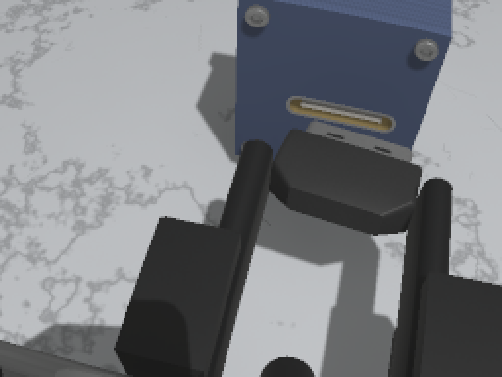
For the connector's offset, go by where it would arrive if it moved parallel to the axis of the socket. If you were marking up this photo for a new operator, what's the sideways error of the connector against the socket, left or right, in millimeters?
Right, 6.9 mm

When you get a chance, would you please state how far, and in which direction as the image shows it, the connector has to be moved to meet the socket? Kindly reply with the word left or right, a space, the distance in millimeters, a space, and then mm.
left 6.9 mm

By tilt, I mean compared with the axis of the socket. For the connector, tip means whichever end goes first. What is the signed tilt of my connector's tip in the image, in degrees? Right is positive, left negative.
7°

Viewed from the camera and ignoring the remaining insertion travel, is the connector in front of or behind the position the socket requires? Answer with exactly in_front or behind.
in_front

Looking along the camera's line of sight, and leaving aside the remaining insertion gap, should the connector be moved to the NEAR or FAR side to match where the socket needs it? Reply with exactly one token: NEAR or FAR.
FAR

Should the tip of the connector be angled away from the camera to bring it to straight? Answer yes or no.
no

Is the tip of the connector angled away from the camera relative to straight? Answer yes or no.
yes
